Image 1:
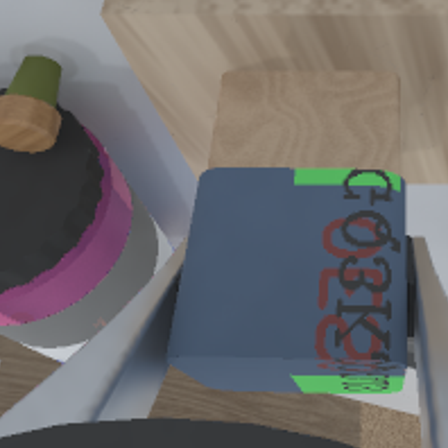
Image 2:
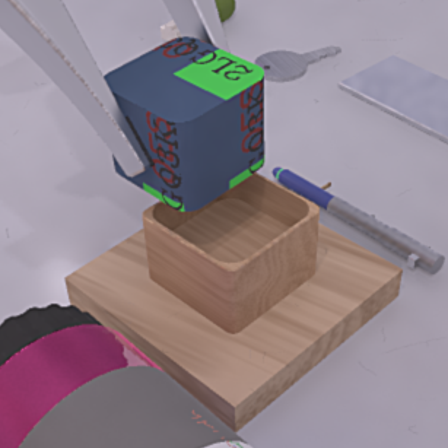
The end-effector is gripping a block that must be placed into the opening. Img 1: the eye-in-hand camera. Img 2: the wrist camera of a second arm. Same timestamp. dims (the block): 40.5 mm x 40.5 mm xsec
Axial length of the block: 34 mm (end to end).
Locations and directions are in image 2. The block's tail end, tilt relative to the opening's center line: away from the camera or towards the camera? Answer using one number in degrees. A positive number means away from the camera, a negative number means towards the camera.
-1

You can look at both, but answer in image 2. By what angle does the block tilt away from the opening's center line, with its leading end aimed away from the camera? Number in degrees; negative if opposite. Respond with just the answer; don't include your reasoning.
+1

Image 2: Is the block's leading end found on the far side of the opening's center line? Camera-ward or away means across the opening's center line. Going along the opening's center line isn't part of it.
yes

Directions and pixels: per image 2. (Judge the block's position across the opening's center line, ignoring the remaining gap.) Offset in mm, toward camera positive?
-17.2 mm
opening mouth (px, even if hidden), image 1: (311, 215)
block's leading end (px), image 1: (309, 210)
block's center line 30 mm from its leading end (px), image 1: (297, 357)
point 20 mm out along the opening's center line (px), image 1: (306, 295)
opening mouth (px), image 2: (230, 210)
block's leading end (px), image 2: (189, 164)
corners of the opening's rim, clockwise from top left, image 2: (143, 213), (229, 160), (318, 208), (231, 269)
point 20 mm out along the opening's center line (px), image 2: (229, 161)
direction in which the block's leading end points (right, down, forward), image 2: [0.06, 0.70, 0.71]
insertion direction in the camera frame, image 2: [0.05, 0.71, 0.70]
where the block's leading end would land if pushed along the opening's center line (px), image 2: (190, 182)
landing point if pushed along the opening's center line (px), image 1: (311, 178)
